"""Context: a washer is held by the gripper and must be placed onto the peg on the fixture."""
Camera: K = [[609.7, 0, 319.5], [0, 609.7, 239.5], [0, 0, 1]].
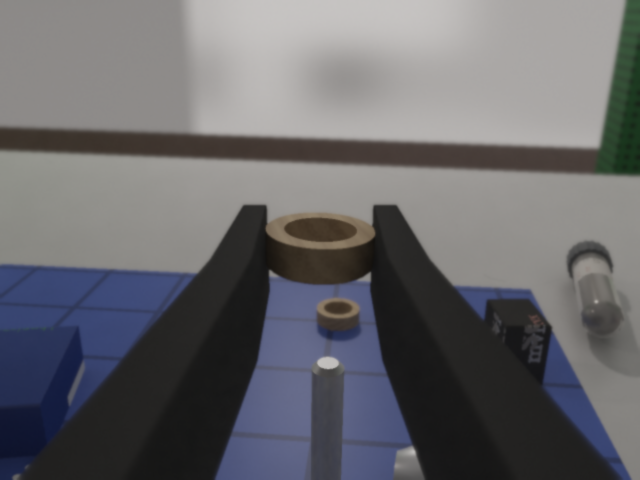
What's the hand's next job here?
It's lined up and straight, so guide it straight on.
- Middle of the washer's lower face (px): (319, 263)
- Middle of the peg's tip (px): (328, 362)
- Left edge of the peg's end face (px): (317, 362)
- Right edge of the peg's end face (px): (338, 363)
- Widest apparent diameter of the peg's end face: 21 px
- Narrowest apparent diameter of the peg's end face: 12 px
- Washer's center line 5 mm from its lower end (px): (320, 238)
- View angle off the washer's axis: 67.4°
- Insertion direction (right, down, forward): [-0.01, 0.93, 0.36]
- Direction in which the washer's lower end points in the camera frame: [-0.04, 0.94, 0.35]
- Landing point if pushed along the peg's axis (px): (318, 365)
